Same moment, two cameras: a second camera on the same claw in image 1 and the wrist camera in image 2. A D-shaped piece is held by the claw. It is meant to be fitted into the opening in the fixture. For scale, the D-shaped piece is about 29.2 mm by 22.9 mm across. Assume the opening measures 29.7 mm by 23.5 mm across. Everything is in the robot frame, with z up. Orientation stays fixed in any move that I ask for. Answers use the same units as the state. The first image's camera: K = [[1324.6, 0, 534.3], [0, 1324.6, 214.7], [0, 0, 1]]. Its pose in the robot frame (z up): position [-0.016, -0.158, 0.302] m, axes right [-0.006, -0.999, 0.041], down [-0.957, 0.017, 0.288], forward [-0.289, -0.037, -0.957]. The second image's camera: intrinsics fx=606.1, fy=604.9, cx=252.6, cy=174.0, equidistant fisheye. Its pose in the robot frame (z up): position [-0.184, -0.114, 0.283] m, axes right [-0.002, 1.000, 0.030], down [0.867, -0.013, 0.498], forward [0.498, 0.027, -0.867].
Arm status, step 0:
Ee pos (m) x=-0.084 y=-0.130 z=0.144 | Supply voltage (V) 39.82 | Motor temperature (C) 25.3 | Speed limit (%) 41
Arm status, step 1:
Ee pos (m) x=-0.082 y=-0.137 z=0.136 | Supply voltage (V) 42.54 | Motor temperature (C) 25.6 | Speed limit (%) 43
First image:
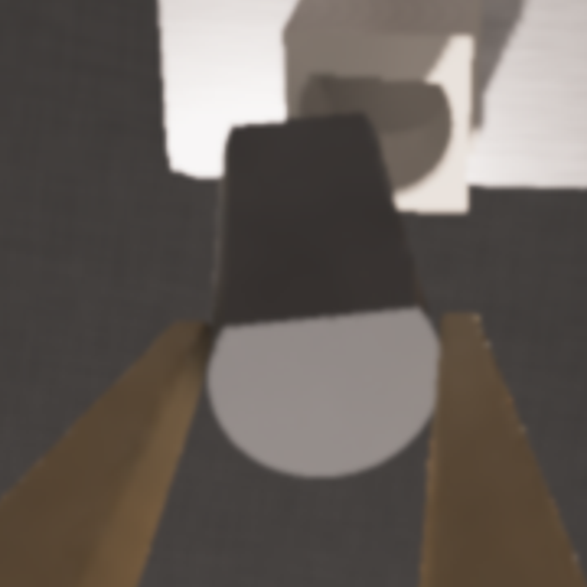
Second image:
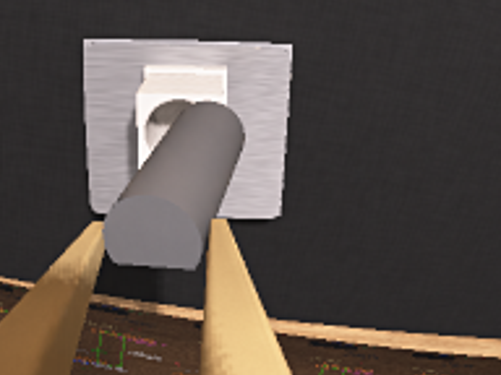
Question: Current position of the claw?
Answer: x=-0.082 y=-0.137 z=0.136
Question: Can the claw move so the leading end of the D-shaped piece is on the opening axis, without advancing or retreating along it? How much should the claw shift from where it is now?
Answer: x=0.003 y=-0.013 z=0.000
